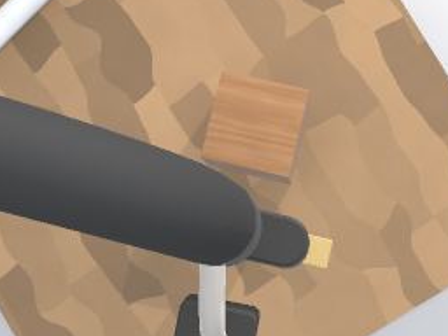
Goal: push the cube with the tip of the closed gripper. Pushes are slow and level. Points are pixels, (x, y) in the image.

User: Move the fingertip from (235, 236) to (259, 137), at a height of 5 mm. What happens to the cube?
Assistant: It slides along with almost no turn.

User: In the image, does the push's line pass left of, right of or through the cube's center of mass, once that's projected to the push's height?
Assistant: Through it

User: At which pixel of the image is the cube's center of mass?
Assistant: (257, 128)
